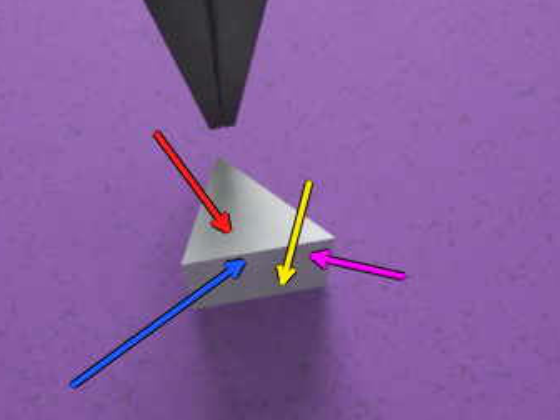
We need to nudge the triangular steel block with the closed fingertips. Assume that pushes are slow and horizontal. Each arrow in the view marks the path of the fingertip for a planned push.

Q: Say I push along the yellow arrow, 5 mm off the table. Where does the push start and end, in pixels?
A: From (309, 182) to (282, 281)

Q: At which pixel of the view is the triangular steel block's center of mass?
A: (246, 244)

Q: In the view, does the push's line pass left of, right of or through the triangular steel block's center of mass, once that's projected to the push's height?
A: Right of it

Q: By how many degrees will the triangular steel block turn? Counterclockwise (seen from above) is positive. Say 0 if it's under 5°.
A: -40
